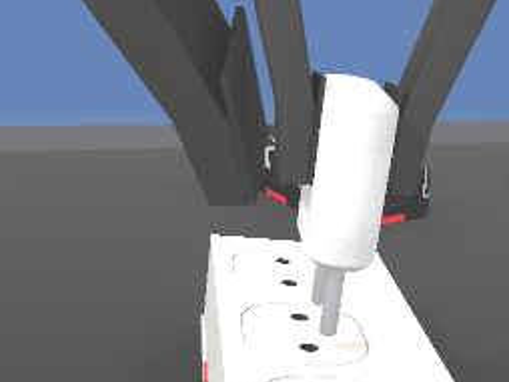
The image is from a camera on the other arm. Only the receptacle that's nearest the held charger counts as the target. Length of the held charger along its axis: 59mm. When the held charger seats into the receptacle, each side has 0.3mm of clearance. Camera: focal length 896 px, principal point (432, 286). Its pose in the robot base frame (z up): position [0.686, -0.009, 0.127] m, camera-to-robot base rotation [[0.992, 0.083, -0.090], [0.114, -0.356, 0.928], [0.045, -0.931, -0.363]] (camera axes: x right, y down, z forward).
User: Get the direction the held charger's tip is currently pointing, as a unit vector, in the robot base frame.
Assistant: [-0.13, -0.03, -0.99]

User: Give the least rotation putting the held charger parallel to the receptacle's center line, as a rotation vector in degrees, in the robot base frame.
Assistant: [-1, -1, 0]

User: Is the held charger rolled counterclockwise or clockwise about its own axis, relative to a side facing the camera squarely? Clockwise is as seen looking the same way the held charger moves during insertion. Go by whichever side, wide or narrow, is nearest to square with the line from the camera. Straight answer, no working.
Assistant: Counterclockwise

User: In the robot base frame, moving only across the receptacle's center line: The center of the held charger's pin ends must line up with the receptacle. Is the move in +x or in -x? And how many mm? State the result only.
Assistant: -x, 4.0 mm
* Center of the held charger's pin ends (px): (322, 317)
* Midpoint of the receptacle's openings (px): (304, 331)
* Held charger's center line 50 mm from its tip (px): (351, 124)
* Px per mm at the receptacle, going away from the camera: 1.6
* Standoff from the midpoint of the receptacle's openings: 4.4 mm
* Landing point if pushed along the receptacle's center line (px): (320, 333)
